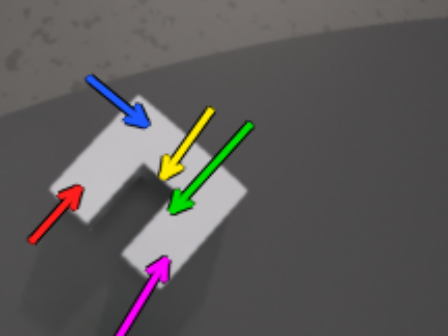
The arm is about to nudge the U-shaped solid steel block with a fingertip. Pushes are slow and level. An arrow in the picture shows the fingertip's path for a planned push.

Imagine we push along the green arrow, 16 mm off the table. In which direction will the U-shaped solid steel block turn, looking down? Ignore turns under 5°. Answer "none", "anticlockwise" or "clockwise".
clockwise
